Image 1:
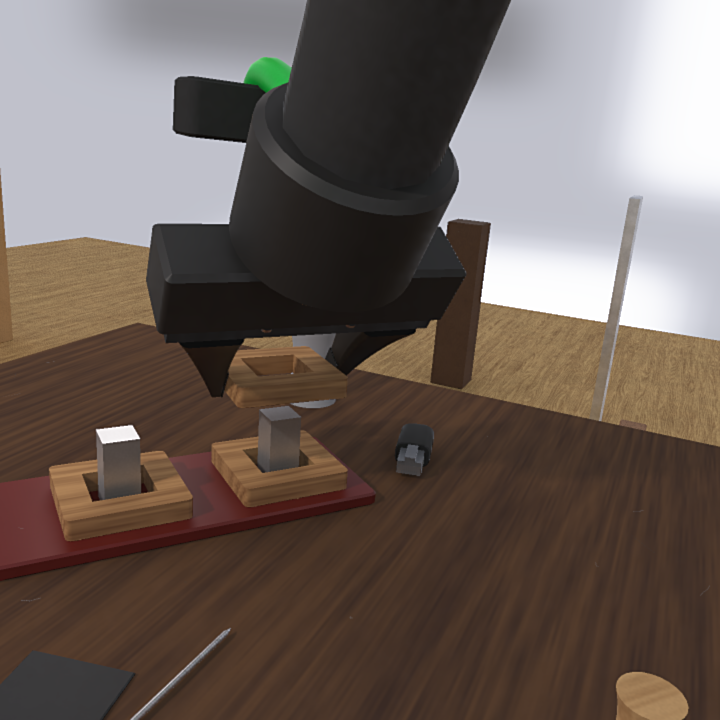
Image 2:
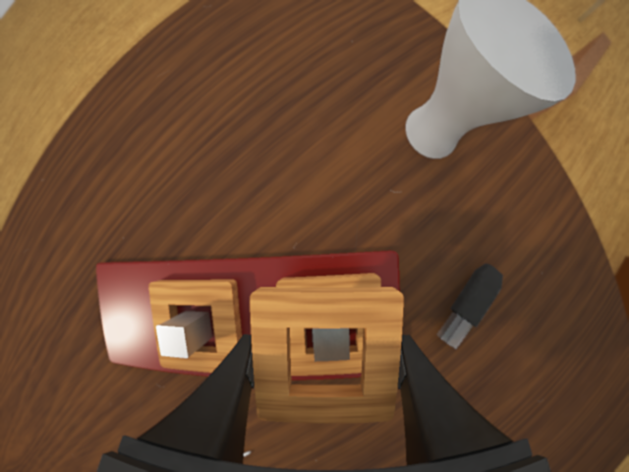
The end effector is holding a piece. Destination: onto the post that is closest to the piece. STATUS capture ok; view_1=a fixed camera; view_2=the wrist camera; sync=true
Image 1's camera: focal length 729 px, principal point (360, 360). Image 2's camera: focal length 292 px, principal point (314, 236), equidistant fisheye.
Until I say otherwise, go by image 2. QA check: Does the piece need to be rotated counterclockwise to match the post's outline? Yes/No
Yes

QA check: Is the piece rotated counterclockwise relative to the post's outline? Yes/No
No

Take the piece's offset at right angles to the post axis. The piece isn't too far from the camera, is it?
No, it isn't.

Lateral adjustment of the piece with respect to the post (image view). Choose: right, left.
Right

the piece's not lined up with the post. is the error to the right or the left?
to the left

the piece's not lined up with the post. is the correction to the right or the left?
to the right
